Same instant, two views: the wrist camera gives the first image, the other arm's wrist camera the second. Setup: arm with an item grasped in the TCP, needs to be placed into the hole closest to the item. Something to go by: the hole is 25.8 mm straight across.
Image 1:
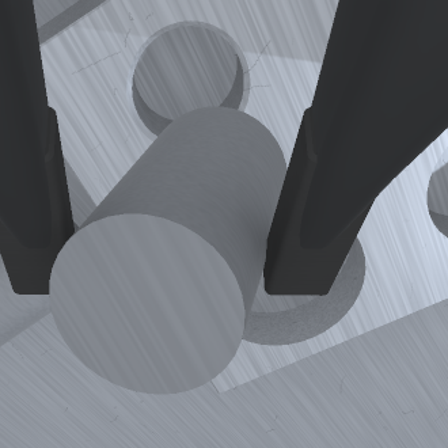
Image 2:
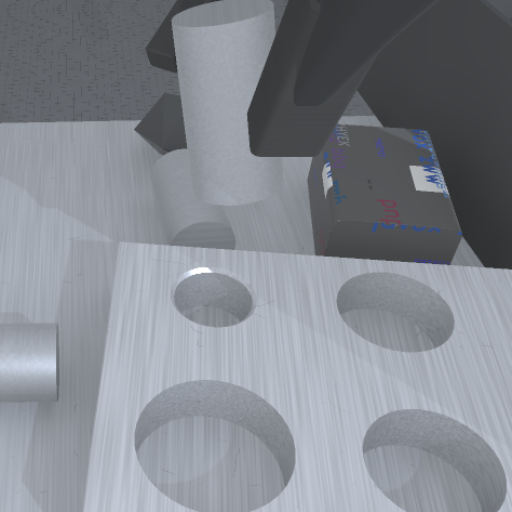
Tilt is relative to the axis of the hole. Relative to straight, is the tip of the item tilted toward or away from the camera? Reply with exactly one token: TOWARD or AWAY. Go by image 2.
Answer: TOWARD

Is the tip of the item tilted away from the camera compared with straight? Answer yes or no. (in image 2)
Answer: no

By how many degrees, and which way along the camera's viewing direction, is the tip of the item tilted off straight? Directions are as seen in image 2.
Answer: 9° toward the camera

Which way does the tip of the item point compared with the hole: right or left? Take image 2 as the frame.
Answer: Right

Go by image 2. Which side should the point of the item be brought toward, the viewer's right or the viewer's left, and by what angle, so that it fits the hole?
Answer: The viewer's left, 13°

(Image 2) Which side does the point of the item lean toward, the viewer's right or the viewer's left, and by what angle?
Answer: The viewer's right, 13°

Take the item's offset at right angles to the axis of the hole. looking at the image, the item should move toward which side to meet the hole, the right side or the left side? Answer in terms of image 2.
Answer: the left side

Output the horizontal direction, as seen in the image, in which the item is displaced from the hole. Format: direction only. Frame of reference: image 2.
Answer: right

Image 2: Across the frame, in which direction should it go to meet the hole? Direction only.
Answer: left

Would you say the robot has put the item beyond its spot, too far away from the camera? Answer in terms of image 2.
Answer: No
